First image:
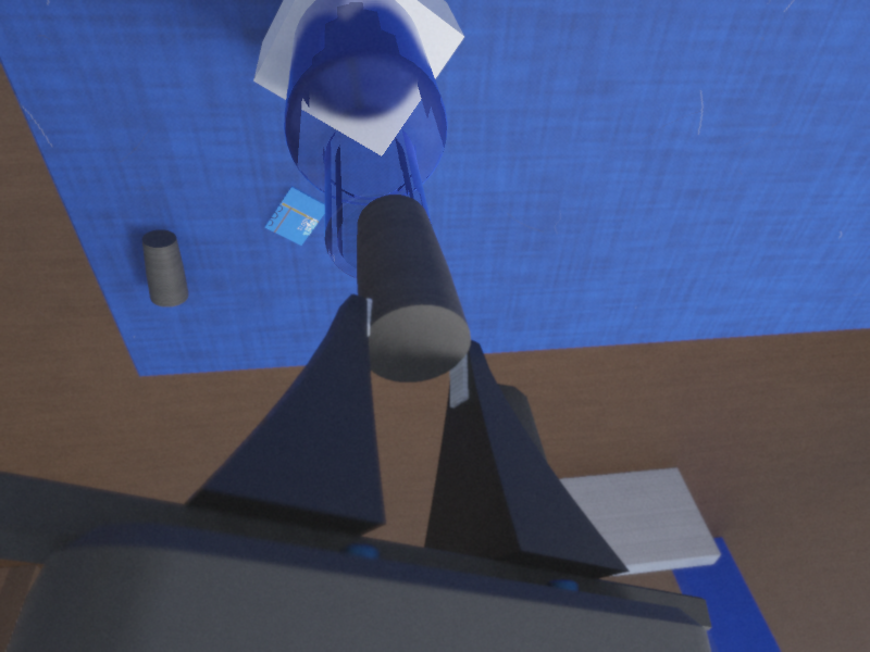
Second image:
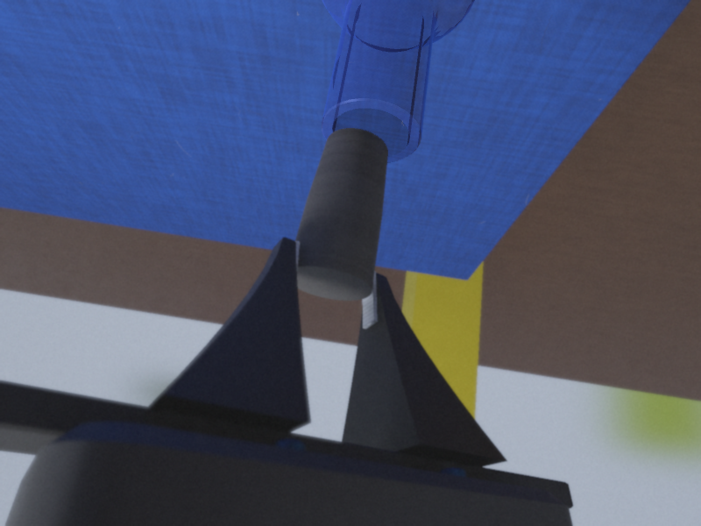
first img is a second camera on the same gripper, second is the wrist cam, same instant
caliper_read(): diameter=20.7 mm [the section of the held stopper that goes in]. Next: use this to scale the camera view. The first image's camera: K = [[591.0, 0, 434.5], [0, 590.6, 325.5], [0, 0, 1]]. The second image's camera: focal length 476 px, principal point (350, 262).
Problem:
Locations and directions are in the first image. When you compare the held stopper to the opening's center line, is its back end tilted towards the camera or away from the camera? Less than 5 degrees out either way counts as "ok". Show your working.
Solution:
If it were straight, the held stopper would be seen about 34° from end-on
It's seen about 35° from end-on
Its back end leans 35 - 34 = 1° away from the camera, so its tip points towards the camera
=> ok

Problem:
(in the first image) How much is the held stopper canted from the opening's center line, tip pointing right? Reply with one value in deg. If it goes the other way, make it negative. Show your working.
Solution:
Tip at (393, 225)
30 mm back along its center line: (408, 306)
If it were straight, that would be at (405, 305)
The difference has a component of 3.6 px right
At about 4.75 px/mm, that's 3.6 / 4.75 = 0.8 mm
Its back end leans asin(0.8 / 30) = 2° that way, so its tip points left
=> -2

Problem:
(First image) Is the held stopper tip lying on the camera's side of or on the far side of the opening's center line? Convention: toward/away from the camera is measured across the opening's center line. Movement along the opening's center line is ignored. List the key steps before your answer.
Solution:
The first image: tip at (393, 225), opening at (379, 240)
The second image: tip at (357, 149), opening at (370, 134)
Let g be the gap along the axis, d the offset away from the first image's camera, and s the offset to the right in the first image
s ≈ 3.8 mm
In the first image it looks -3.3 mm out along the axis: 0.57 g + 0.82 d - 0.02 s = -3.3
In the second image it looks 4.4 mm out along the axis: 0.8 g - 0.6 d + 0.07 s = 4.4
Solving: g = 1.5 mm, d = -4.9 mm
=> camera's side

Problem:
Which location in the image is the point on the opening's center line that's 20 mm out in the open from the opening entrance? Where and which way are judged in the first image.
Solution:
(385, 290)

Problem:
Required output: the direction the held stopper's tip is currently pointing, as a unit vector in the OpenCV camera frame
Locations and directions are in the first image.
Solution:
[-0.16, -0.69, 0.70]

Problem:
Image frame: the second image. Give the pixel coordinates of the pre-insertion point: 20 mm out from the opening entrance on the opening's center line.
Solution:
(360, 198)

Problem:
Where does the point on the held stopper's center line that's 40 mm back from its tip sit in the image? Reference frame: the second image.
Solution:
(329, 278)

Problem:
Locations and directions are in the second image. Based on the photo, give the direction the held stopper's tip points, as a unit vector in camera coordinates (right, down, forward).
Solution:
[0.18, -0.90, 0.39]

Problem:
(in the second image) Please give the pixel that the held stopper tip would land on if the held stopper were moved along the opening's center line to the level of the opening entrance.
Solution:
(357, 144)

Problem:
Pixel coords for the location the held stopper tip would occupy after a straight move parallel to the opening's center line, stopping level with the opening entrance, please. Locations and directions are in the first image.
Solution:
(392, 222)

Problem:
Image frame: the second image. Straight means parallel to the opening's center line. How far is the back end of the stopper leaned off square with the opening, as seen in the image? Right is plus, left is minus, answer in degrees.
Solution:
-2°

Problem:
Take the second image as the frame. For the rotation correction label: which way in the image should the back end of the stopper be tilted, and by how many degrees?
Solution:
Right, 2°
